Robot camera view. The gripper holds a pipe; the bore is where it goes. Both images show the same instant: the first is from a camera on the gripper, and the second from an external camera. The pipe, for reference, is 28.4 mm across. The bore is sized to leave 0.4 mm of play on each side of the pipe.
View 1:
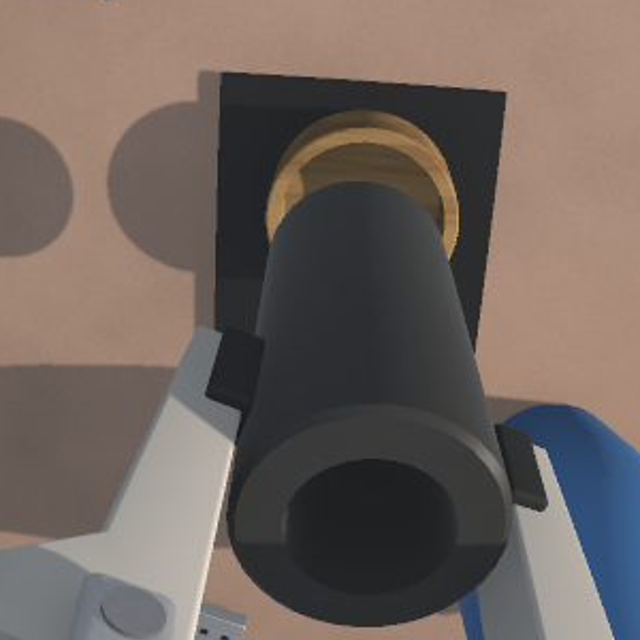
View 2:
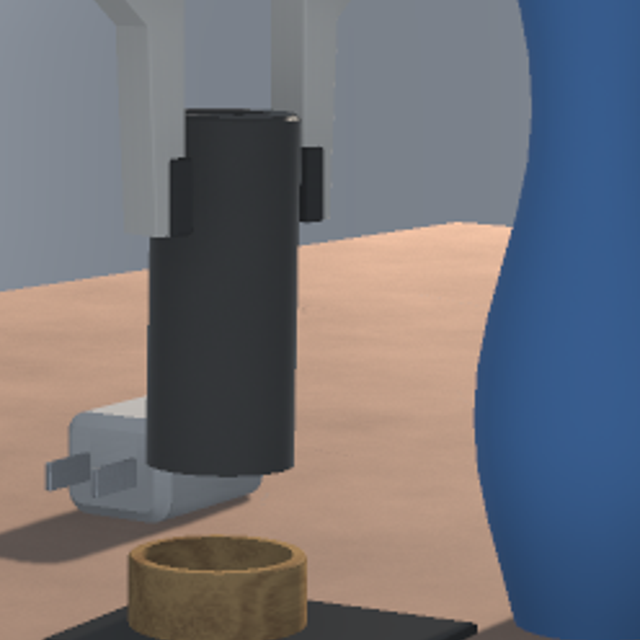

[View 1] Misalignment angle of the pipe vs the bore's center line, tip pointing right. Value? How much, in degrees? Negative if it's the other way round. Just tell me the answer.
-1

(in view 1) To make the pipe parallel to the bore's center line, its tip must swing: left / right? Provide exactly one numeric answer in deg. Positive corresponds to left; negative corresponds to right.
-1

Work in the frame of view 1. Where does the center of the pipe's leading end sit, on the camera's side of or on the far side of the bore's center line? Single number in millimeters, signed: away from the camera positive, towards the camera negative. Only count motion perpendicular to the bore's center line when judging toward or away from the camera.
0.9

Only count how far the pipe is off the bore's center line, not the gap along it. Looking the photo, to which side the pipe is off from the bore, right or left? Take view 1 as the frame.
Left

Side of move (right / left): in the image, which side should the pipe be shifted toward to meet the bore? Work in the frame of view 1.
Right
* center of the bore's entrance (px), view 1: (362,222)
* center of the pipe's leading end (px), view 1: (357,265)
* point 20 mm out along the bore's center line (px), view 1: (362,265)
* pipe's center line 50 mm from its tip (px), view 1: (365,436)
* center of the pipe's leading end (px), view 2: (219,463)
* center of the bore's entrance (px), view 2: (217,553)
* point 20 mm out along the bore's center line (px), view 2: (217,450)
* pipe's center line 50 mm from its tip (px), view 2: (224,202)
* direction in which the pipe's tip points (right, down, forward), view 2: [-0.02, 1.00, 0.07]
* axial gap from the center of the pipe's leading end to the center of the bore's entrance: 17.8 mm
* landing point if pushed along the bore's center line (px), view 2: (219,555)
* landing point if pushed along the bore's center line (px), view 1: (357,227)
